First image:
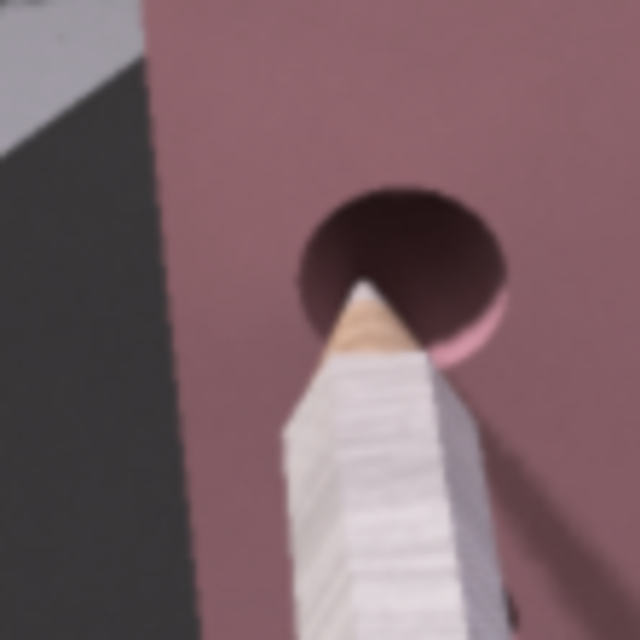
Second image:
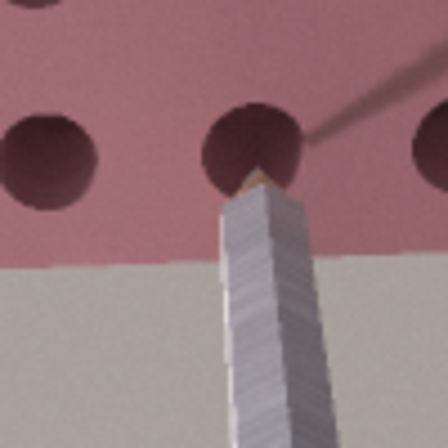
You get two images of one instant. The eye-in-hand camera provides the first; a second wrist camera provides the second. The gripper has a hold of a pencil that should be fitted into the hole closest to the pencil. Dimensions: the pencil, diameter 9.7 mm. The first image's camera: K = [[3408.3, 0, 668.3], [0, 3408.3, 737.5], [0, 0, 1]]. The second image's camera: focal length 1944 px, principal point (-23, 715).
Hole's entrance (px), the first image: (403, 282)
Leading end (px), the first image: (363, 291)
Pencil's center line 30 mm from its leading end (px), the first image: (398, 583)
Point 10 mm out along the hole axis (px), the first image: (406, 370)
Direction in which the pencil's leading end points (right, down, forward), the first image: [-0.13, -0.57, 0.81]
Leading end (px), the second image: (257, 172)
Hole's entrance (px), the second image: (253, 153)
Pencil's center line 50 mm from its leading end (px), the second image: (277, 381)
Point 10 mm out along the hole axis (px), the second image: (257, 192)
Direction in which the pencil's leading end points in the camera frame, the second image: [0.08, -0.60, 0.80]
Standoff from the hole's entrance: 0.2 mm
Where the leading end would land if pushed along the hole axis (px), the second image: (256, 172)
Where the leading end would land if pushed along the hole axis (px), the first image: (363, 289)

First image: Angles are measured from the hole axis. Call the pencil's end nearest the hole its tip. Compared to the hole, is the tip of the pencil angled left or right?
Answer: Left.

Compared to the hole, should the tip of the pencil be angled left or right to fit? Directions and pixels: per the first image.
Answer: Right.
